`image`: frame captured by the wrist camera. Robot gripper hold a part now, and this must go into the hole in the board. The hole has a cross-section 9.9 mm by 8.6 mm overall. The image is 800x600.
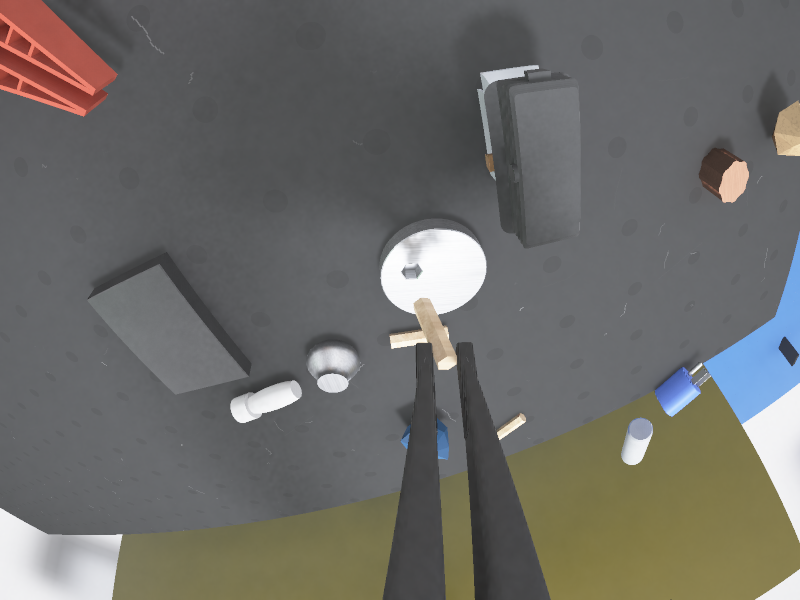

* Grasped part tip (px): (421, 304)
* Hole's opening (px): (411, 271)
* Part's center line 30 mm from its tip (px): (445, 357)
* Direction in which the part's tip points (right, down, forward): [-0.26, -0.66, 0.71]
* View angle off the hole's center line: 37°
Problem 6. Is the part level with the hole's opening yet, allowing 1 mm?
No
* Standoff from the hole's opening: 22.9 mm
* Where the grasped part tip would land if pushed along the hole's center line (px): (414, 272)
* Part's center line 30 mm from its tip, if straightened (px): (433, 357)
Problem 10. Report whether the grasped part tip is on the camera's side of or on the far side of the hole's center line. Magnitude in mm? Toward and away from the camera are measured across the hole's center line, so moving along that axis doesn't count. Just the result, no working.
Far side, 0.7 mm
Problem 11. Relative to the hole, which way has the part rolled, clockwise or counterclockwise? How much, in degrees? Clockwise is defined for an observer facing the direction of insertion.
Clockwise, 22°
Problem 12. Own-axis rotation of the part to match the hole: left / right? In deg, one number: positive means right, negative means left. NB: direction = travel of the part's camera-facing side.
-22
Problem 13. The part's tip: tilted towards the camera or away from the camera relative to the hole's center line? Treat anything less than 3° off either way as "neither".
Towards
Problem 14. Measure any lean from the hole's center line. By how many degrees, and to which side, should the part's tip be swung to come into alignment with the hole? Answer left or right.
8 degrees, right
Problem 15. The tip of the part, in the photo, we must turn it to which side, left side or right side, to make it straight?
right
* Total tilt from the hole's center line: 9°
